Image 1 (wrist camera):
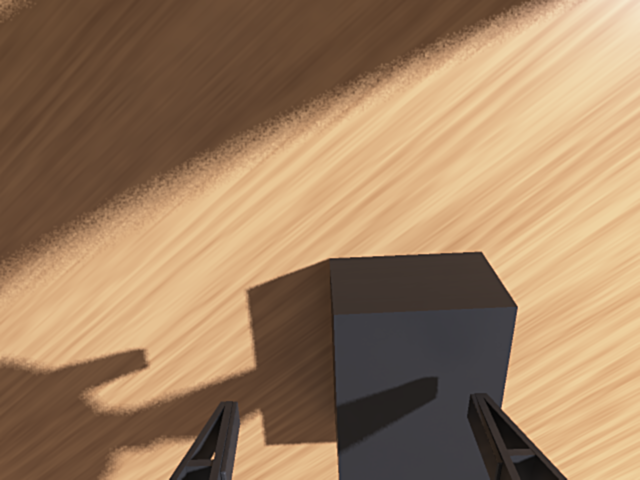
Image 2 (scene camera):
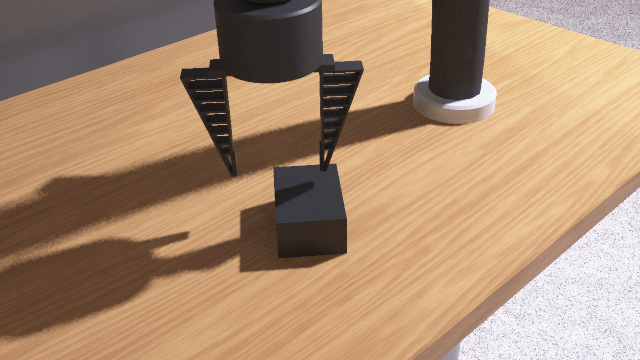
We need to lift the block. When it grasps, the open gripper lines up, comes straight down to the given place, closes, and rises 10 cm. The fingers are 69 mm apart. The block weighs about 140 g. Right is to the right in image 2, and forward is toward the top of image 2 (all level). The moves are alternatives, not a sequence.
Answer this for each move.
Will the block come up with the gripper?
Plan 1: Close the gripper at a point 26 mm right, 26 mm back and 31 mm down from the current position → Yes.
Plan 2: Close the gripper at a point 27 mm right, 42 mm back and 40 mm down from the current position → Yes.
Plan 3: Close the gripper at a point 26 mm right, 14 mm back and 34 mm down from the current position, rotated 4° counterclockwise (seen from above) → Yes.
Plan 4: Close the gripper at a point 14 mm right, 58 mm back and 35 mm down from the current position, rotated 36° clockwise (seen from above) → No.
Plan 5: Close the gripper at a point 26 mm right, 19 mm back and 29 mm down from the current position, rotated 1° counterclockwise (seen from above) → Yes.
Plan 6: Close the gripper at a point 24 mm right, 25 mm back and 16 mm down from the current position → Yes.
